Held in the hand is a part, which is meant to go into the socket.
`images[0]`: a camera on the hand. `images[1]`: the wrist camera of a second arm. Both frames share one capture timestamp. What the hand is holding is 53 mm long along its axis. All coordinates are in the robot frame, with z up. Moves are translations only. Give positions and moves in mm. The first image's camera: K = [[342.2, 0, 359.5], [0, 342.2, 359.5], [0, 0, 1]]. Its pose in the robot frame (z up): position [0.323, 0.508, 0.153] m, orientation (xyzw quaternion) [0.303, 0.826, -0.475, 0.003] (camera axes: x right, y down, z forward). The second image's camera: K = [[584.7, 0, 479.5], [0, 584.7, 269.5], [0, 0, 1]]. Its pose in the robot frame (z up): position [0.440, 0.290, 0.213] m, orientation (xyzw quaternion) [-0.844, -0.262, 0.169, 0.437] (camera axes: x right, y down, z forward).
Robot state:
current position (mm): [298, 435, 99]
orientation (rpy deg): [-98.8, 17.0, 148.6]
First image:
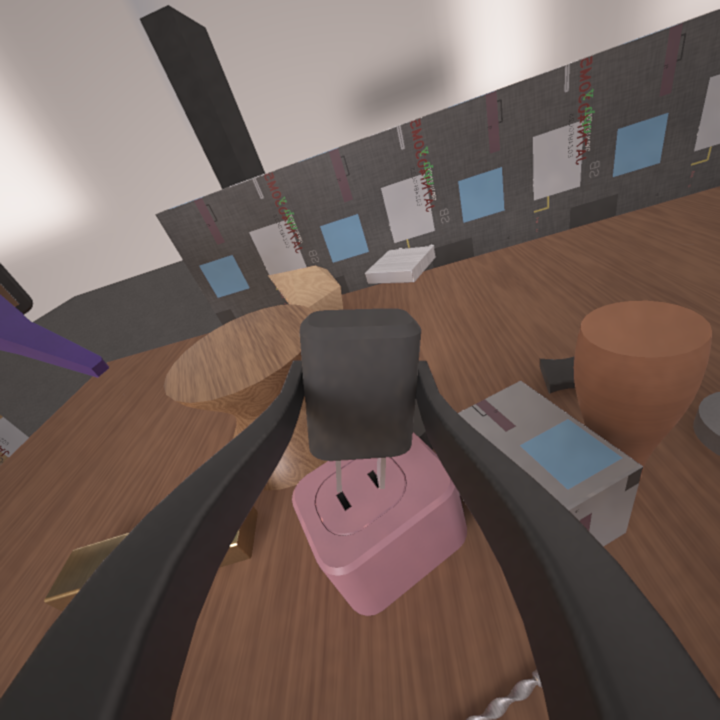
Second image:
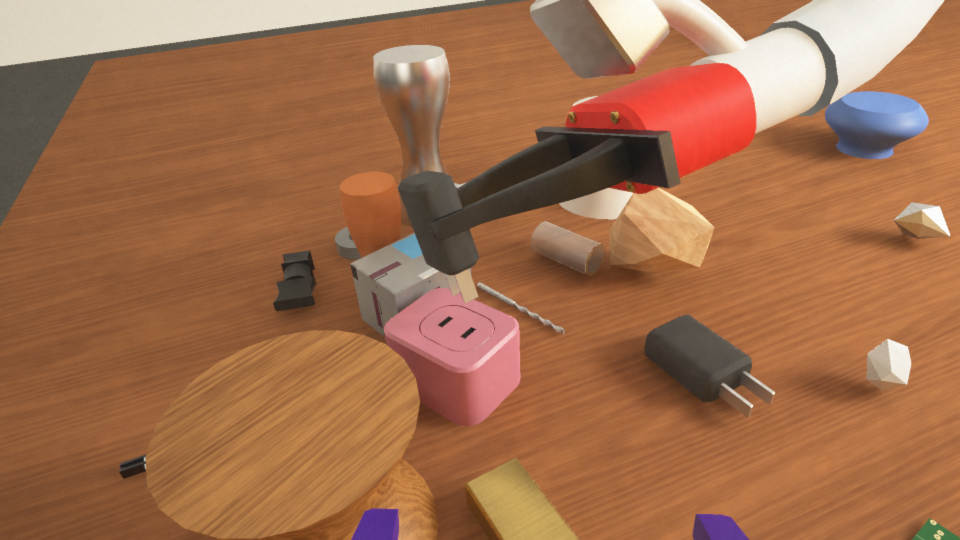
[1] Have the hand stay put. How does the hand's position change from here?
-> [0, 0, 0]
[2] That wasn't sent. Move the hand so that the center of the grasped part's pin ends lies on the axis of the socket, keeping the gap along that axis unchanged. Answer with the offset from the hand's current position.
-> [0, -7, 0]
